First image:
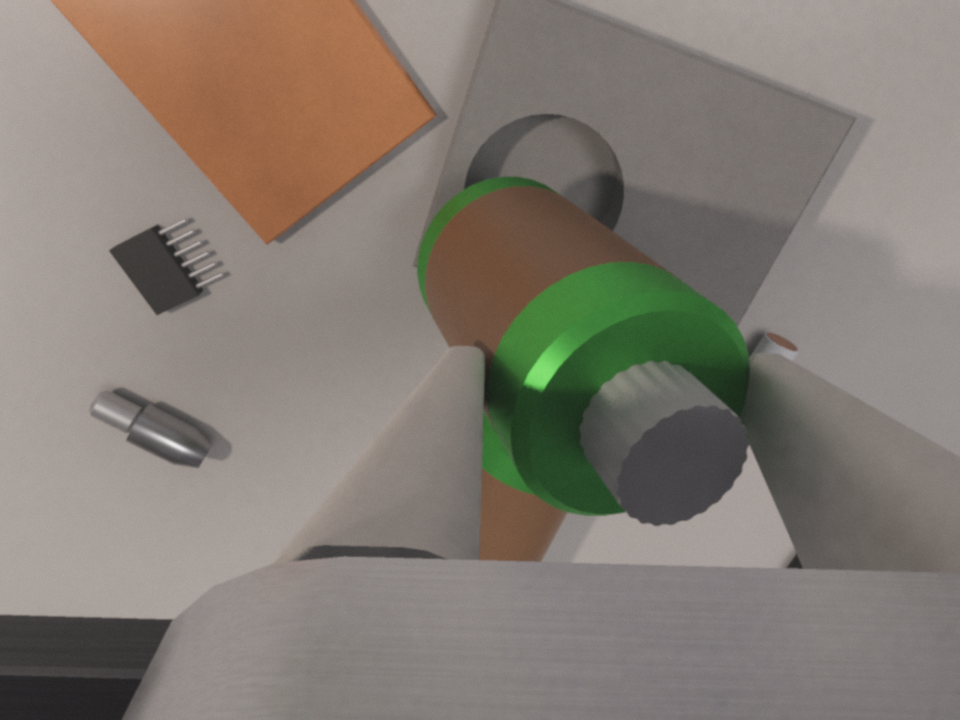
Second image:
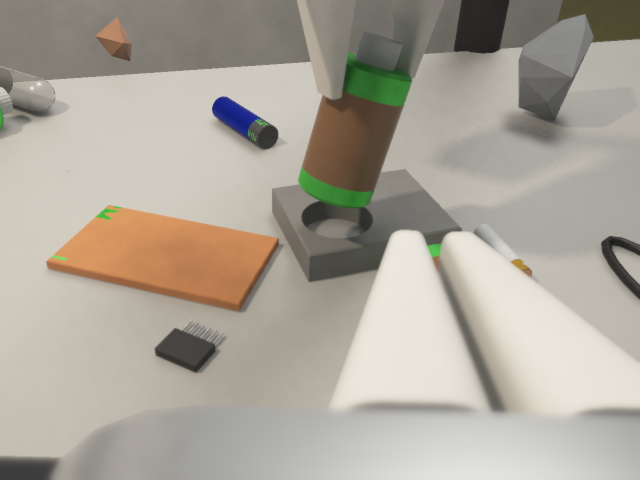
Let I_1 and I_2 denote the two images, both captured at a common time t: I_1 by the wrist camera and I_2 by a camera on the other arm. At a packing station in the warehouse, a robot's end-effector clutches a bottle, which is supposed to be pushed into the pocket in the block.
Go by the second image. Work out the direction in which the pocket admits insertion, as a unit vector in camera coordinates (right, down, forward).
[-0.03, 0.82, 0.58]
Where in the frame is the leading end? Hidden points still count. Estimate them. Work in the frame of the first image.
[499, 260]
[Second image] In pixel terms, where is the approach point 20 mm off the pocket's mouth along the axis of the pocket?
[339, 186]
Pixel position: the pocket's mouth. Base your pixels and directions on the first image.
[543, 197]
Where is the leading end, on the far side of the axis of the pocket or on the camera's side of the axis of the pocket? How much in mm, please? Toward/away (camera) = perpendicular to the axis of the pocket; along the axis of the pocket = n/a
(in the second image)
camera's side, 13.3 mm
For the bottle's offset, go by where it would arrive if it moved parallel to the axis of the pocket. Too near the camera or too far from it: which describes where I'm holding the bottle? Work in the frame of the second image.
Too near the camera.
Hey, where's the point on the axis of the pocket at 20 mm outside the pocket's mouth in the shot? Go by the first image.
[548, 221]
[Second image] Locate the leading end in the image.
[333, 193]
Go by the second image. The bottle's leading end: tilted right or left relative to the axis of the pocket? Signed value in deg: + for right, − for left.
-14
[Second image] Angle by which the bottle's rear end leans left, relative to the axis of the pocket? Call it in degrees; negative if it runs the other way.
-14
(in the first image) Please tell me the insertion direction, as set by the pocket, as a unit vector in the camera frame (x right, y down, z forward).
[0.02, -0.47, 0.88]
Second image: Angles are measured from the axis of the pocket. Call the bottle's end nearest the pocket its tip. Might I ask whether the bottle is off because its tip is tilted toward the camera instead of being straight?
Yes
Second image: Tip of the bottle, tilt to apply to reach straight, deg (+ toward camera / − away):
-11°
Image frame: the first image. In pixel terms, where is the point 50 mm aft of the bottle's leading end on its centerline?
[592, 364]
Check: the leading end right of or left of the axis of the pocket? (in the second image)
left
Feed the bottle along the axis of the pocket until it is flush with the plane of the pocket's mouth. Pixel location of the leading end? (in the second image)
[331, 230]
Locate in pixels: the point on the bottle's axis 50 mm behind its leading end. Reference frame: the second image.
[363, 99]
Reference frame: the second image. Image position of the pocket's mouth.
[337, 217]
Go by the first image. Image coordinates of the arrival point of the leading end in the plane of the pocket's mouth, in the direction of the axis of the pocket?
[499, 228]
